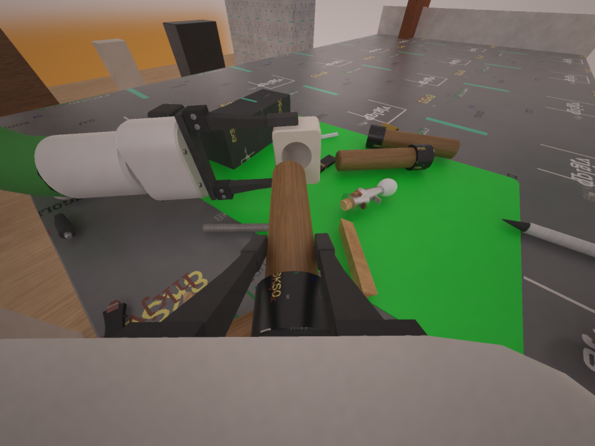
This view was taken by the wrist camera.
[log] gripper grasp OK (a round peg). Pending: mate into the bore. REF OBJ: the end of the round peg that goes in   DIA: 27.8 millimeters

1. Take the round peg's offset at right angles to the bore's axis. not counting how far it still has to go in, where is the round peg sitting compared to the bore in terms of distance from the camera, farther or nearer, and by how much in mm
farther, 4.4 mm
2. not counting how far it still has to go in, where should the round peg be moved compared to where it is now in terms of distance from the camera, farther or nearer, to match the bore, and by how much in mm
nearer, 4.4 mm
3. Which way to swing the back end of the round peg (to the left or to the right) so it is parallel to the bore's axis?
left
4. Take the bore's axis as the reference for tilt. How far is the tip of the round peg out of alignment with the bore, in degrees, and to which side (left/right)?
3 degrees, left
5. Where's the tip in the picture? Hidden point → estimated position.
(288, 174)
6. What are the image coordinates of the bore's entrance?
(296, 156)
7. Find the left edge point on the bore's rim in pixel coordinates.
(281, 156)
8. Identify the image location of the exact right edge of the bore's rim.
(311, 157)
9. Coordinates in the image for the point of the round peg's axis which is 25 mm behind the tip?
(289, 191)
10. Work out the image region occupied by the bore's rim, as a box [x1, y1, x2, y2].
[281, 142, 311, 170]
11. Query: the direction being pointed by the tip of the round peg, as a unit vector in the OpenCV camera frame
[-0.05, -0.71, 0.70]
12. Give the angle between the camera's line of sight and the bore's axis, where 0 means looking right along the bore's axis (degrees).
27
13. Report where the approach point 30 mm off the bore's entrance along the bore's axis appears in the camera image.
(296, 174)
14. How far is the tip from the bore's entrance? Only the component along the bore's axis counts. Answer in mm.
22.8 mm
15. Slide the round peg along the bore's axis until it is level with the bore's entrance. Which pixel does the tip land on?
(289, 161)
